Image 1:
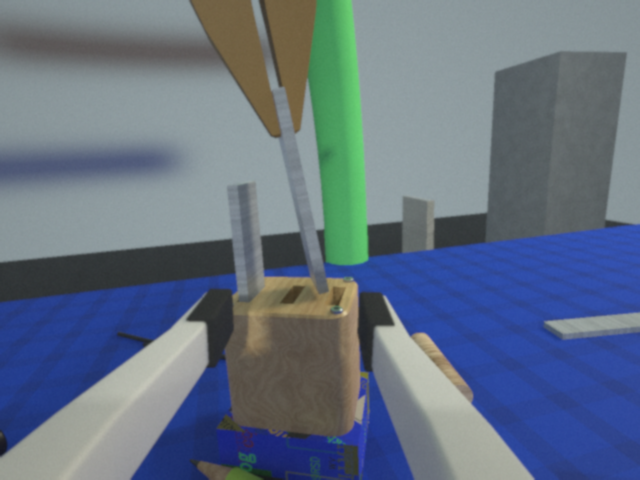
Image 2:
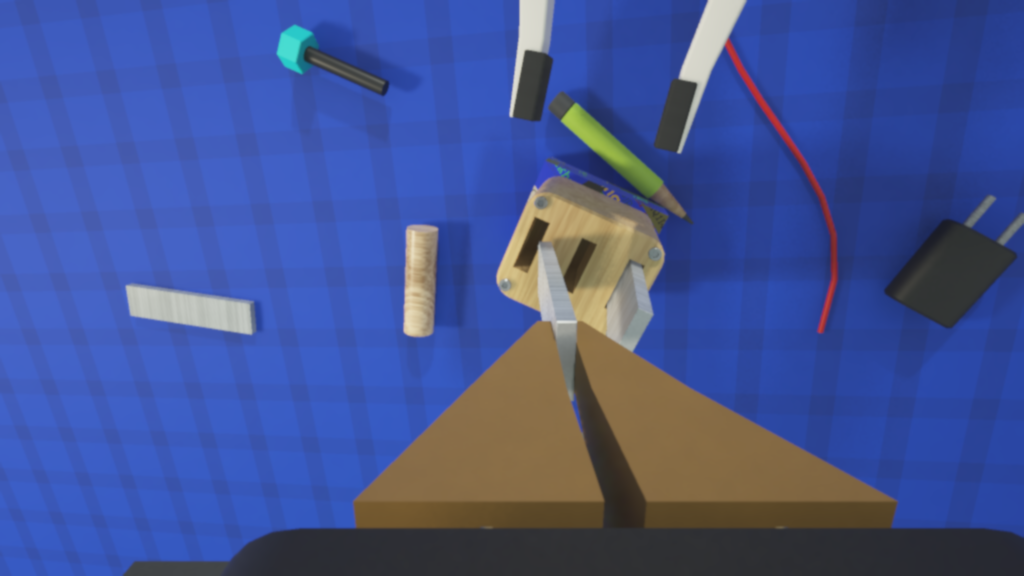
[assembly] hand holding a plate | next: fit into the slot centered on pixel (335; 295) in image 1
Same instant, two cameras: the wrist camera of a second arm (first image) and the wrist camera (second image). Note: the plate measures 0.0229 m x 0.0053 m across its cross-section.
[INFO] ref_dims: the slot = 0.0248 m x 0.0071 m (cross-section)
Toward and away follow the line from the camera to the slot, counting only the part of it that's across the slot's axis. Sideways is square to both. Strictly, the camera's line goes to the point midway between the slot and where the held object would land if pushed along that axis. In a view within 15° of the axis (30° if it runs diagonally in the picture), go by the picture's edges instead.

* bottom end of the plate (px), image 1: [319, 285]
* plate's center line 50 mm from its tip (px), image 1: [298, 190]
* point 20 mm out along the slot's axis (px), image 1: [334, 257]
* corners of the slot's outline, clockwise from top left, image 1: [332, 286], [346, 287], [339, 305], [323, 305]
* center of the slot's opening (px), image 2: [531, 245]
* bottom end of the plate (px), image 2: [544, 267]
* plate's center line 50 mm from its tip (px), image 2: [552, 305]
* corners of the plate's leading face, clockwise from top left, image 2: [538, 241], [551, 241], [549, 292], [537, 292]
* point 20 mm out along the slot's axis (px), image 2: [524, 257]
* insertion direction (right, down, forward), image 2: [0.16, -0.31, 0.94]
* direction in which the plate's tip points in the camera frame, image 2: [0.00, -0.30, 0.95]
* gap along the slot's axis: 3.2 mm
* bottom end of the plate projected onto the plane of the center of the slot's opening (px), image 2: [545, 265]
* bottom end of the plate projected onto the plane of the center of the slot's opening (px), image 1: [319, 291]

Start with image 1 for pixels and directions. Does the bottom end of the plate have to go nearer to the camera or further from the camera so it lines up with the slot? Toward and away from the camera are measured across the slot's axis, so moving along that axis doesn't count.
nearer

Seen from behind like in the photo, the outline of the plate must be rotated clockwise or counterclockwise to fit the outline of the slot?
clockwise

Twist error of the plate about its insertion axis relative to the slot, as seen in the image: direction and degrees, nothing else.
counterclockwise 23°

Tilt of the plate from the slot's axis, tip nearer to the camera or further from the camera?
further

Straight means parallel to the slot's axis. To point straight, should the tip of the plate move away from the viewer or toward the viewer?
toward

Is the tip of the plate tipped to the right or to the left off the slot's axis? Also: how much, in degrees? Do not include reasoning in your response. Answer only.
right, 9°

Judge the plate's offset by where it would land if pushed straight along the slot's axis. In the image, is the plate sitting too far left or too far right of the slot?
Left

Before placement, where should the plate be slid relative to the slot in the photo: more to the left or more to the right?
It should be slid more to the right.
